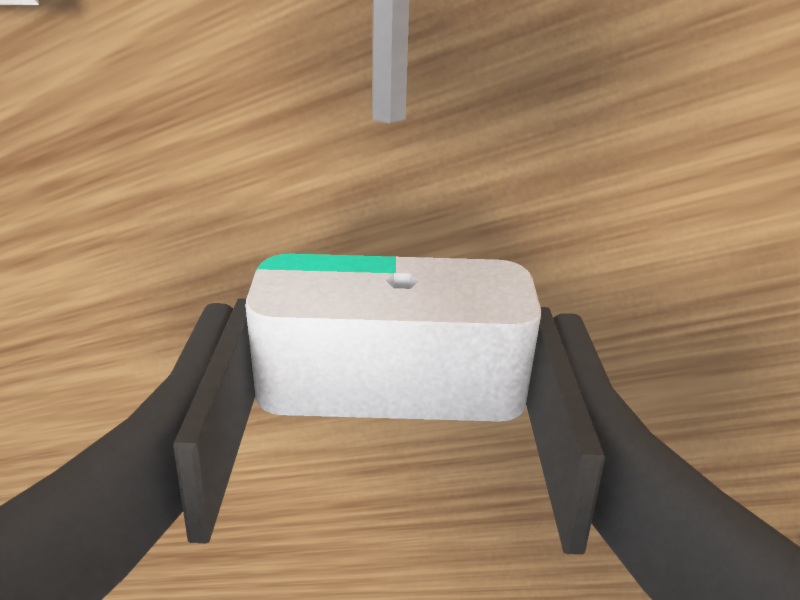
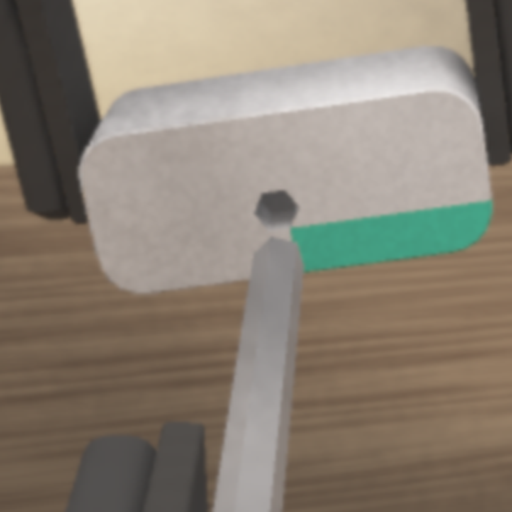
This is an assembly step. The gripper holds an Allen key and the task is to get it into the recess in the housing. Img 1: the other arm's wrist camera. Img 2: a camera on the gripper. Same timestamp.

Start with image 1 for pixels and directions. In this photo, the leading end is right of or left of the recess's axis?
left
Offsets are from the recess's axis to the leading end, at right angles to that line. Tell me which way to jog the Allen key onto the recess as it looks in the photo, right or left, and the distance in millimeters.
Right, 2.2 millimeters
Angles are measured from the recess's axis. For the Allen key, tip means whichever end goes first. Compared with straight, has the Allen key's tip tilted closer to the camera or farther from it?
Closer to the camera.
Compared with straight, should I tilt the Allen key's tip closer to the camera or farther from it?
Farther from the camera.
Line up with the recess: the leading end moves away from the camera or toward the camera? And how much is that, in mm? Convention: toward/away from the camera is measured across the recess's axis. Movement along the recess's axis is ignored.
away, 3.7 mm
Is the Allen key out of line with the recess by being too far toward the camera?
Yes
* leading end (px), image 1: (388, 118)
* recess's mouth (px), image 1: (402, 280)
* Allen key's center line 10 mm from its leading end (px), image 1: (390, 24)
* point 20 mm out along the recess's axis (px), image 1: (407, 138)
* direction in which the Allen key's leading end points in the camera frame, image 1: [-0.02, 0.86, 0.51]
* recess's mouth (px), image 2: (276, 210)
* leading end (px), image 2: (278, 258)
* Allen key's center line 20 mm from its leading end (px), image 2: (265, 370)
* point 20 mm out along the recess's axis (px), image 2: (262, 288)
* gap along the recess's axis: 23.7 mm
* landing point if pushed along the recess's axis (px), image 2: (293, 169)
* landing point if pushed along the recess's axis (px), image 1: (384, 295)
